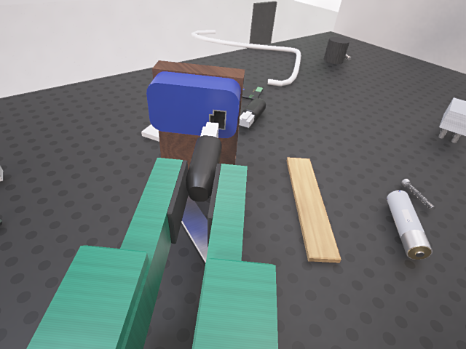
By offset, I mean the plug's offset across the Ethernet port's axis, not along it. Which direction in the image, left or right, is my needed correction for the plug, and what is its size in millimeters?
Right, 2 mm

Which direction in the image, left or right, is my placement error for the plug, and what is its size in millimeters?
Left, 2 mm

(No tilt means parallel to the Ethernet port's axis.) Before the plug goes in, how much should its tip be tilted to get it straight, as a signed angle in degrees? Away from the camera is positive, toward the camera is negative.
+3.3°
